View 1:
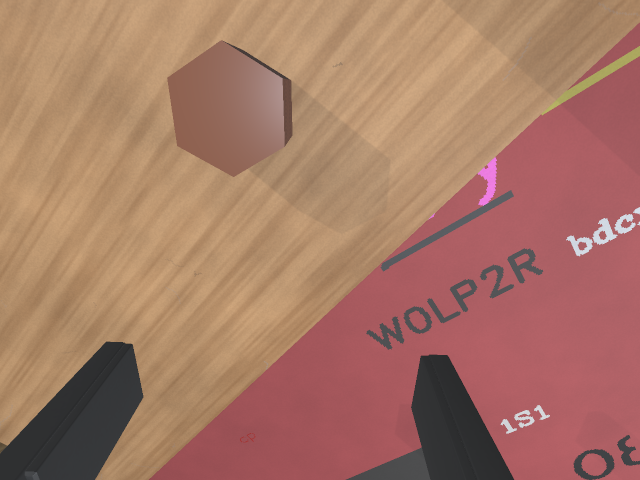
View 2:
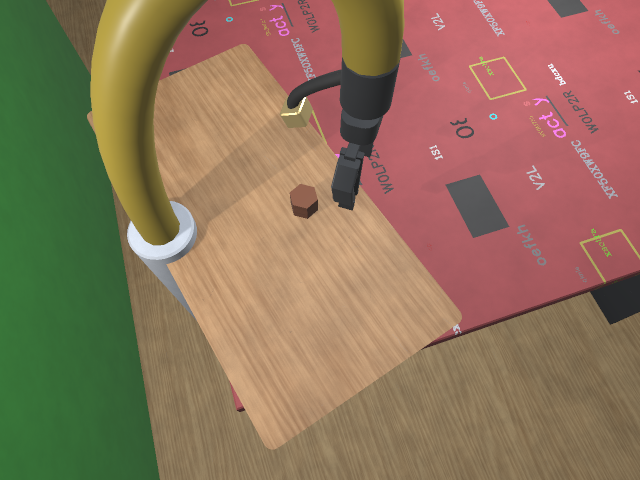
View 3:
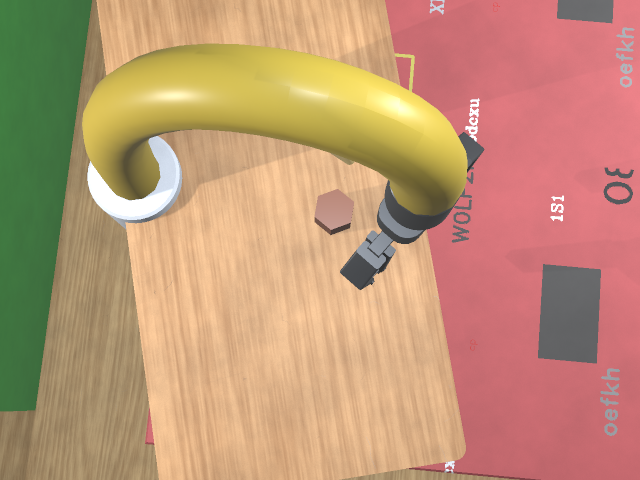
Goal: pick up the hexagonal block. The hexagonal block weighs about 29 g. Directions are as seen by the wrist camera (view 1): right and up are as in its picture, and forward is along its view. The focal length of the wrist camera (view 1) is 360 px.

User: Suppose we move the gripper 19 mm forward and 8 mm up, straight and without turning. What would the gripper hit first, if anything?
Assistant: Nothing
